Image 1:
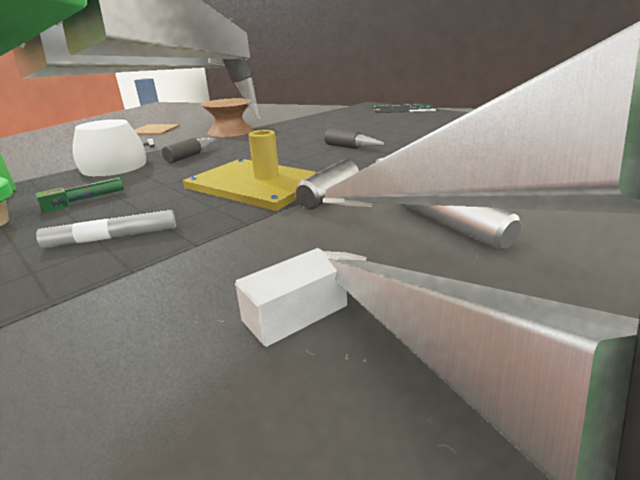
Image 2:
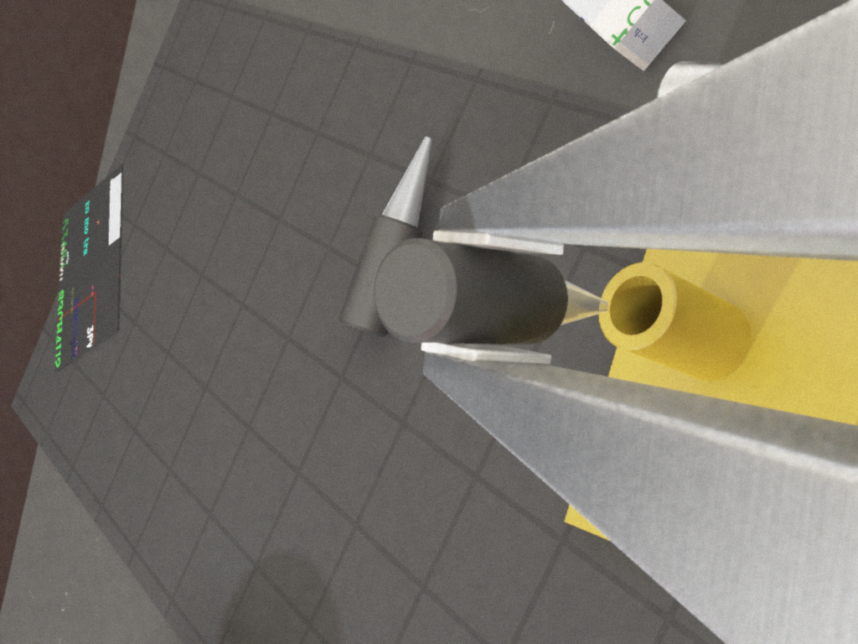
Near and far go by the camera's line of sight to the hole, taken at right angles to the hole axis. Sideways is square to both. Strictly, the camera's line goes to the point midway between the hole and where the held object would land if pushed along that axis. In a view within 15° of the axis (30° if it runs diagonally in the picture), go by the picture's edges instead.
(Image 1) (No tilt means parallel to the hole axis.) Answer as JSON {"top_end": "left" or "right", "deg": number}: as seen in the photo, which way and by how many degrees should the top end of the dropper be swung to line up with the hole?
{"top_end": "right", "deg": 15}

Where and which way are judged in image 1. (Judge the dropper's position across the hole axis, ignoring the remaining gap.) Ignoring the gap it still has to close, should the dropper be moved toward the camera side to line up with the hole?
Yes

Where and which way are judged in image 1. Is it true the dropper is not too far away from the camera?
No

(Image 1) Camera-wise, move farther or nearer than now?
Nearer

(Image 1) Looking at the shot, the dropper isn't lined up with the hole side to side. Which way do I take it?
Right

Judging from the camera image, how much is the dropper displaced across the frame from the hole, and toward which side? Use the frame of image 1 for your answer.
1.5 mm toward the left
